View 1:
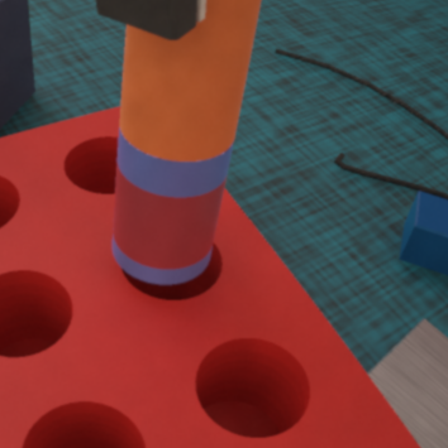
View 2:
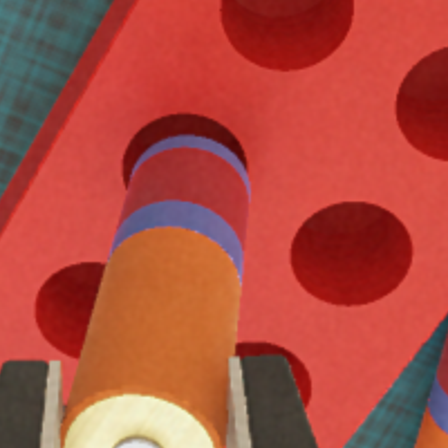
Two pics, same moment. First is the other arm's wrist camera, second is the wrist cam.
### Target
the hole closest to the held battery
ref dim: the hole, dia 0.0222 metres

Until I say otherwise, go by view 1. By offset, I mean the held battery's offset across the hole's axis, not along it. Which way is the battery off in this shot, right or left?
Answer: It's off to the left.
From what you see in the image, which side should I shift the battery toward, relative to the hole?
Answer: The right
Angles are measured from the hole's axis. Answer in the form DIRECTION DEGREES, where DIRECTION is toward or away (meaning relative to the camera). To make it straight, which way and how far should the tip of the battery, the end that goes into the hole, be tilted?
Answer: away 4
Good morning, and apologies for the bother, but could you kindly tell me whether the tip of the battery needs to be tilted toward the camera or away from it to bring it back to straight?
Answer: Away
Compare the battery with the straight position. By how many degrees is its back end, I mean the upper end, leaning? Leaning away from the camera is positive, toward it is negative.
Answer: +4°
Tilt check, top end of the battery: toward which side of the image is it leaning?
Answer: Right
